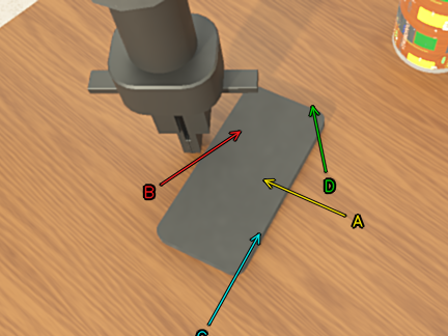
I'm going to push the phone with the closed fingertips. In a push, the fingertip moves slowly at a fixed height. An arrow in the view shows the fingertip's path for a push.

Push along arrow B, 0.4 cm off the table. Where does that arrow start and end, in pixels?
From [161, 184] to [239, 131]

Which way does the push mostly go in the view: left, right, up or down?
right

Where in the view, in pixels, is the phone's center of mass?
[245, 174]

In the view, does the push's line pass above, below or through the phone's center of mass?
Above it

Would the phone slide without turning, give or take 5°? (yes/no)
no
